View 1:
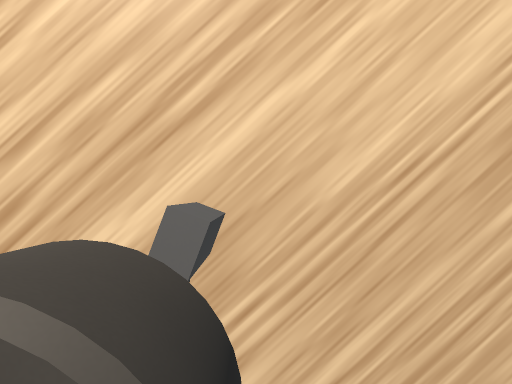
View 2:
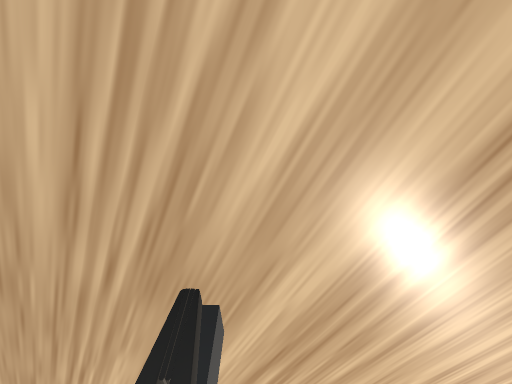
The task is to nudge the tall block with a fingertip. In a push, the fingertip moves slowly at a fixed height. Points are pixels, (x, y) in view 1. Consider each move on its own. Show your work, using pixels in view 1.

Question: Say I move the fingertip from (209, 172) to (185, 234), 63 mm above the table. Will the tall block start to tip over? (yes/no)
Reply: Center of mass: (192, 234)
The push is 63 mm up, and the edge of the base is 11 mm past the center of mass.
Tipping takes table friction over about 0.2, and most tables have more.
Answer: yes

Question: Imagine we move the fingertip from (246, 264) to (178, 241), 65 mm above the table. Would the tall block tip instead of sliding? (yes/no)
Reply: Center of mass: (192, 234)
The push is 65 mm up, and the edge of the base is 8 mm past the center of mass.
Tipping takes table friction over about 0.1, and most tables have more.
Answer: yes
